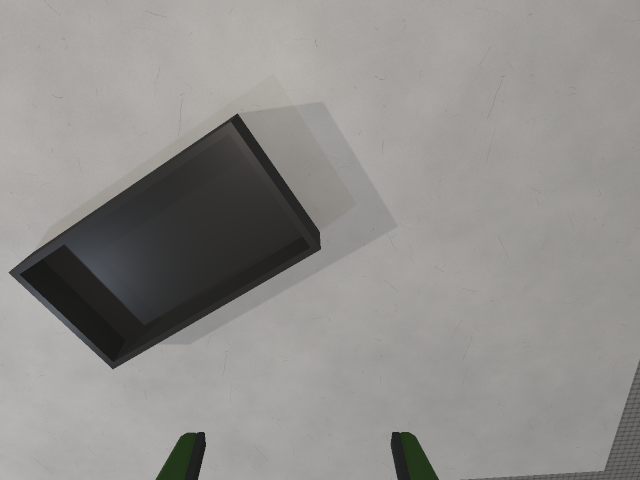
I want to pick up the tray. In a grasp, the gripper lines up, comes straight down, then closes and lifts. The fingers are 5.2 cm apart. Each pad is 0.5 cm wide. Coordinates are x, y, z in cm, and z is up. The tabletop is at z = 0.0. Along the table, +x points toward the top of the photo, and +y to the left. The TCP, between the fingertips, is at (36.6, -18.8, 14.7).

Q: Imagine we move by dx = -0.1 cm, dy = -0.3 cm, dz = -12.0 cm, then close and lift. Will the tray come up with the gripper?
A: No

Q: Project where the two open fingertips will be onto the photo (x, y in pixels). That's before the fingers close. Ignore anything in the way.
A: (258, 250) and (357, 251)

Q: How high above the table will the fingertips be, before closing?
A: 2.7 cm

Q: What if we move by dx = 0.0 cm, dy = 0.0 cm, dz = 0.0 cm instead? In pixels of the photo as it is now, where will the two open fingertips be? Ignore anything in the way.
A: (206, 436) and (390, 436)
